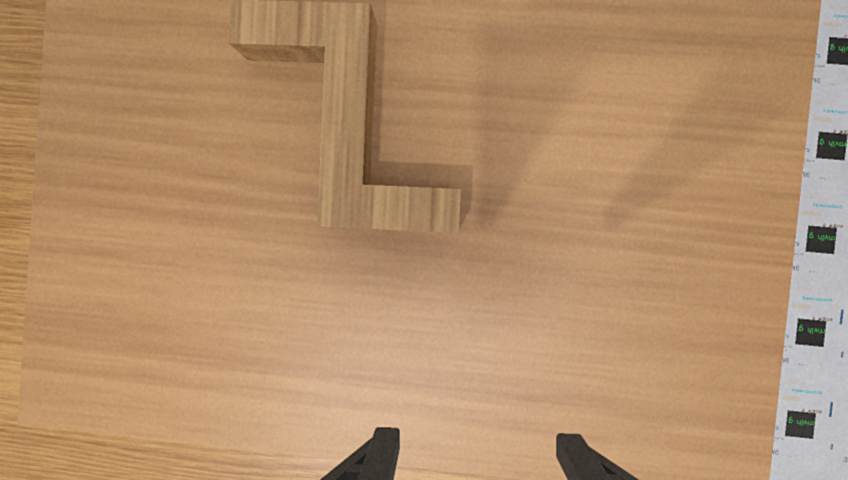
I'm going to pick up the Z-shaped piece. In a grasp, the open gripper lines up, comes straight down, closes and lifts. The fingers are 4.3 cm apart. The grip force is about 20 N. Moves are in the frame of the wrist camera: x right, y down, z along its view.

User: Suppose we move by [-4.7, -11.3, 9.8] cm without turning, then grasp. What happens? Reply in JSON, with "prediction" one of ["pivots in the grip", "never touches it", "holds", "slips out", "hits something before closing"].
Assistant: {"prediction": "holds"}

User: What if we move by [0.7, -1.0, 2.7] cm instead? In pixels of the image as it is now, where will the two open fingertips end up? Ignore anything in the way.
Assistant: [425, 375] and [554, 379]

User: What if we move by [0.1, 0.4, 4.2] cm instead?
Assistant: [408, 401] and [525, 405]

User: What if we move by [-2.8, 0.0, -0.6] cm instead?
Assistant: [292, 450] and [454, 456]

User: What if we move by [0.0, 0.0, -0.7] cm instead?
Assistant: [398, 450] and [562, 456]

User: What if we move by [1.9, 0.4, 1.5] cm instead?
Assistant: [462, 431] and [603, 436]

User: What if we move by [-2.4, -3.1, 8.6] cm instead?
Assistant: [359, 292] and [451, 295]
